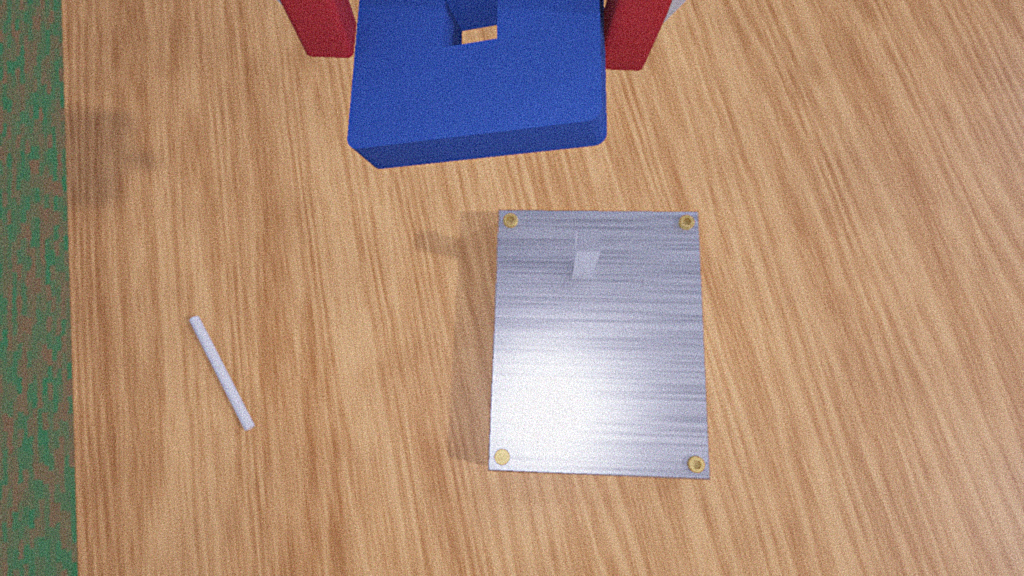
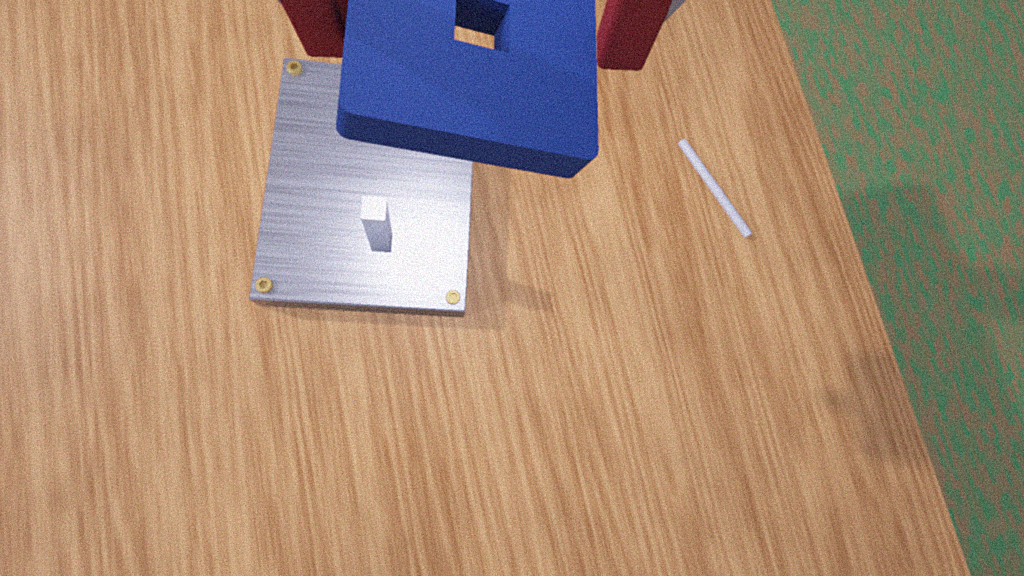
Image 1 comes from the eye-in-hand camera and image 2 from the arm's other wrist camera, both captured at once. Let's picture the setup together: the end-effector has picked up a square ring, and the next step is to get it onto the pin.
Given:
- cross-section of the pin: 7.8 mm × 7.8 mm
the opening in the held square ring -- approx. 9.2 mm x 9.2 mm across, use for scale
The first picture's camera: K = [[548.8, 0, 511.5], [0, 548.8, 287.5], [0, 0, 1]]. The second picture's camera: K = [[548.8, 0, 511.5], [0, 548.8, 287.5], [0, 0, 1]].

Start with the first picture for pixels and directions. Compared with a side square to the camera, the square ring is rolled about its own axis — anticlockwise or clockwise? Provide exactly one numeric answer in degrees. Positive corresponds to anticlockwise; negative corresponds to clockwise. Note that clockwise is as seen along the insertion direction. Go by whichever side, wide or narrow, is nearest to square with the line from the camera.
-24

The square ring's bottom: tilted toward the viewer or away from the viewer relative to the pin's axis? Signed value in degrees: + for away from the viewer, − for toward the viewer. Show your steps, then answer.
Bottom at [485, 49]
10 mm back along its center line: [466, 10]
If it were straight, that would be at [479, 9]
The difference has a component of 0.6 px toward the viewer
At about 5.46 px/mm, that's 0.6 / 5.46 = 0.1 mm
Its tail end leans asin(0.1 / 10) = 1° that way, so its bottom points away from the viewer
Final answer: 1

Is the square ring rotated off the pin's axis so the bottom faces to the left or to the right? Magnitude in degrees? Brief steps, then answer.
Bottom at [485, 49]
10 mm back along its center line: [466, 10]
If it were straight, that would be at [479, 9]
The difference has a component of 12.7 px to the left
At about 6.26 px/mm, that's 12.7 / 6.26 = 2.0 mm
Its tail end leans asin(2.0 / 10) = 12° that way, so its bottom points to the right
Final answer: 12° right

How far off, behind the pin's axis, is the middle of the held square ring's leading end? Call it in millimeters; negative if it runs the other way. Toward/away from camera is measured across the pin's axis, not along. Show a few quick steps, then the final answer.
The first picture: bottom at [485, 49], pin at [588, 240]
The second picture: bottom at [468, 52], pin at [373, 208]
Let g be the gap along the axis, d the offset away from the first picture's camera, and s the offset to the right in the first picture
s ≈ -25.1 mm
In the first picture it looks 28.3 mm out along the axis: 0.31 g + 0.93 d + 0.2 s = 28.3
In the second picture it looks 22.9 mm out along the axis: 0.37 g - 0.88 d + 0.3 s = 22.9
Solving: g = 93.4 mm, d = 4.7 mm
Final answer: 4.7

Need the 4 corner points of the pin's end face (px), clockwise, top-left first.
[577, 229], [600, 229], [600, 251], [576, 251]

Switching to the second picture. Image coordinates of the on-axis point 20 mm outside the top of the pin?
[367, 183]

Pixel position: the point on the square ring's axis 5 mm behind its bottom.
[477, 34]

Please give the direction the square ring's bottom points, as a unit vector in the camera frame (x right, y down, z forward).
[-0.35, 0.21, 0.91]

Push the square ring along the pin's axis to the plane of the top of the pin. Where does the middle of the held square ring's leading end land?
[447, 227]

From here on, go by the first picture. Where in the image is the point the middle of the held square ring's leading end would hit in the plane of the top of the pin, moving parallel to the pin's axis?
[515, 226]

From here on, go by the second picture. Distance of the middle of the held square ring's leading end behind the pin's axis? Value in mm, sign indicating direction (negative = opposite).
-8.2

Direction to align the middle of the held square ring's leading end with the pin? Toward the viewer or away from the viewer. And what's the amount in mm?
8.2 mm away

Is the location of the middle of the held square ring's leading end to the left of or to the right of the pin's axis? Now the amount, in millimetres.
24.1 mm right

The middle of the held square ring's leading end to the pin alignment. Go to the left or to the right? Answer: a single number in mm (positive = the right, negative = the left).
-24.1
